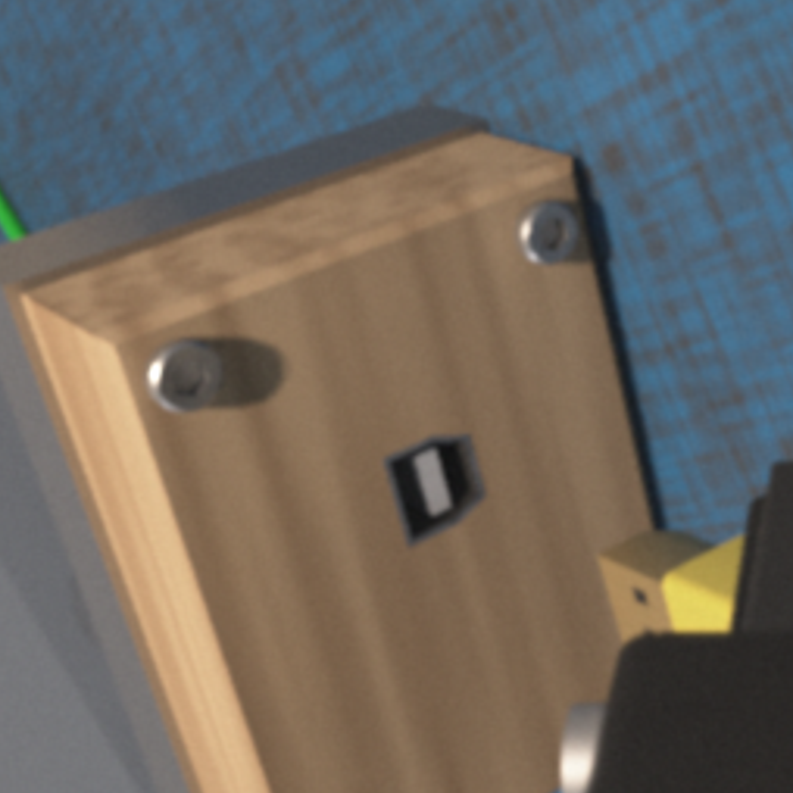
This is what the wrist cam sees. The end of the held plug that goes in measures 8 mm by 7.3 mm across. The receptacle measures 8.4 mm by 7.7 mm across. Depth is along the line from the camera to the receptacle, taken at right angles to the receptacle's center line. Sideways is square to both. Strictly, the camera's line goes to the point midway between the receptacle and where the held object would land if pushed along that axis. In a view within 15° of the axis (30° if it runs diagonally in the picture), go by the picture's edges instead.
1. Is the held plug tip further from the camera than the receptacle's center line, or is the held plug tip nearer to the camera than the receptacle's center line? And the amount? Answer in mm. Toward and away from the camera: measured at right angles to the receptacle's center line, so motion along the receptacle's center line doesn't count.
nearer, 3.0 mm

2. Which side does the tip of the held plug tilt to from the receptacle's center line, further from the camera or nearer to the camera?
further

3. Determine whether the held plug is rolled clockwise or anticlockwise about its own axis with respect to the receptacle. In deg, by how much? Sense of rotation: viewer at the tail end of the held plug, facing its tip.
0°

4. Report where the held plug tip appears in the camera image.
[647, 578]

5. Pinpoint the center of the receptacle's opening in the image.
[437, 484]

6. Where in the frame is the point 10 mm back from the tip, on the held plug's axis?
[715, 609]

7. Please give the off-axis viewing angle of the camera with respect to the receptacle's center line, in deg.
33°

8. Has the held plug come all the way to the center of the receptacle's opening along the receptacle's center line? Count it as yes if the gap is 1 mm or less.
no

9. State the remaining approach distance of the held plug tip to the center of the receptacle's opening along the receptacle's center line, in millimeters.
37.3 mm

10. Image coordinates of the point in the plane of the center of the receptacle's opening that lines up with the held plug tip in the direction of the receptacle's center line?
[419, 459]

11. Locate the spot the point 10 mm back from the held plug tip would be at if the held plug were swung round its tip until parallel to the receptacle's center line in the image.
[722, 618]
